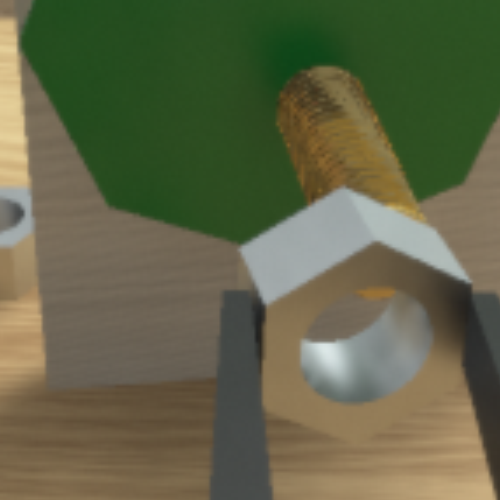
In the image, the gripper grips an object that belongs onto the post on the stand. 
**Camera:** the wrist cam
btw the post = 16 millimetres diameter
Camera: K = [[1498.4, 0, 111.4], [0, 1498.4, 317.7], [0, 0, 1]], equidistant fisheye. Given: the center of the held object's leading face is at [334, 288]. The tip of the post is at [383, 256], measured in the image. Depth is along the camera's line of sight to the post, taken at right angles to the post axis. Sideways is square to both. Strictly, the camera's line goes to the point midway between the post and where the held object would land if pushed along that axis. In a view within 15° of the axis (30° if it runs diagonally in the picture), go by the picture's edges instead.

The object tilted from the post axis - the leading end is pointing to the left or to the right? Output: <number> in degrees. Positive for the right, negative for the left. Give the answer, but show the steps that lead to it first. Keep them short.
Leading end at [334, 288]
10 mm back along its center line: [357, 331]
If it were straight, that would be at [349, 332]
The difference has a component of 7.8 px to the right
At about 8.2 px/mm, that's 7.8 / 8.2 = 1.0 mm
Its back end leans asin(1.0 / 10) = 6° that way, so its leading end points to the left
Answer: -6

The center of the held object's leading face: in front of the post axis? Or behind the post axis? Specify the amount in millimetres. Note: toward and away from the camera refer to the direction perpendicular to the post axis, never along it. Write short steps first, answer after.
Leading end at [334, 288], post at [383, 256]
Gap along the axis ≈ 23.6 mm
Pushed straight on, it lands at [303, 198]
Its miss has a component of 81.9 px toward the viewer
Scale that way ≈ 5.94 px/mm
Offset = 81.9 / 5.94 = 13.8 mm
Answer: In front, 13.8 mm
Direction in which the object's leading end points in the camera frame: [-0.16, -0.54, 0.83]
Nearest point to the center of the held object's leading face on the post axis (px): [420, 348]
